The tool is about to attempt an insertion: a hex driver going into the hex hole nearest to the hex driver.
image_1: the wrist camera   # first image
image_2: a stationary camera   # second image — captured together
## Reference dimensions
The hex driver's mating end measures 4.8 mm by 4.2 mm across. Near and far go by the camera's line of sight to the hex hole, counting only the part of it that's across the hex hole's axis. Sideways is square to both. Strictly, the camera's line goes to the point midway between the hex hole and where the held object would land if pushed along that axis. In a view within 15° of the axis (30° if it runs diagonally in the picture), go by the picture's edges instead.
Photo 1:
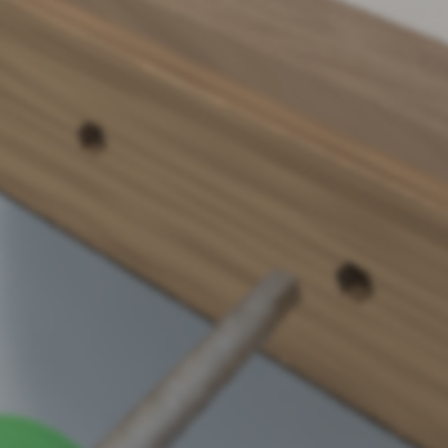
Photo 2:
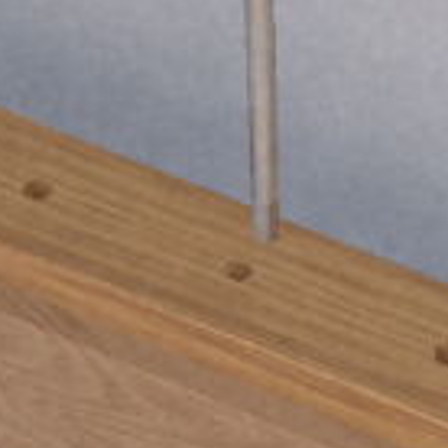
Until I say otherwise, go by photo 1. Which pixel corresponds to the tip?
[283, 287]
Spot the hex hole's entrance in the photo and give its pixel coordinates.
[354, 282]
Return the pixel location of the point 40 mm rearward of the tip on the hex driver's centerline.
[170, 408]
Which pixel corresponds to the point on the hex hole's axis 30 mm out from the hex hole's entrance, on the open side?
[252, 342]
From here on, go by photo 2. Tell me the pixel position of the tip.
[267, 235]
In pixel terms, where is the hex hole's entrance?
[238, 270]
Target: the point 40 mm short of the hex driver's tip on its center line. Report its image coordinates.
[261, 64]
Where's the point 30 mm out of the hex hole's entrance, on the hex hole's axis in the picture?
[253, 157]
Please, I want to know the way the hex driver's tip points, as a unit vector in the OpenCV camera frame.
[0.15, 0.62, 0.77]
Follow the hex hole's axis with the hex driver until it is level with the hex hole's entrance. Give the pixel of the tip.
[260, 278]
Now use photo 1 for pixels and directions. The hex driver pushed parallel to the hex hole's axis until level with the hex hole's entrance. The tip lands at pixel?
[322, 266]
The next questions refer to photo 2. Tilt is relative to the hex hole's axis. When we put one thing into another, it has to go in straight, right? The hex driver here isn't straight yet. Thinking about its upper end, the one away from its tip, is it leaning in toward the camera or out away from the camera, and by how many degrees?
Out away from the camera, 3 degrees.
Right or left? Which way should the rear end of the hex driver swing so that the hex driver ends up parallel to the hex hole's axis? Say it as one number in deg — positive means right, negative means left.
7
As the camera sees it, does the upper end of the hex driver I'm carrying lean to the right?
No
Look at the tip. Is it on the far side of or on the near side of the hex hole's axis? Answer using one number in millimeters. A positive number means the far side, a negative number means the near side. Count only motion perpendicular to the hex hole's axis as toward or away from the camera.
-1
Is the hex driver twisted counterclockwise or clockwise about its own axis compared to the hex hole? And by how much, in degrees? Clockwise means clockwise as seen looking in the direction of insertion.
Unclear from this view: probably between 6° clockwise and 22° counterclockwise. A closer look or another angle would help.
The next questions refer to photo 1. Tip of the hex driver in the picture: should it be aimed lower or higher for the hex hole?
lower
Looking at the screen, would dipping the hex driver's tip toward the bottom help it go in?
Yes
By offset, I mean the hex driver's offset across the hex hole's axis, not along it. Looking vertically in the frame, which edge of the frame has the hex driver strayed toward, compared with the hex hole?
The top edge
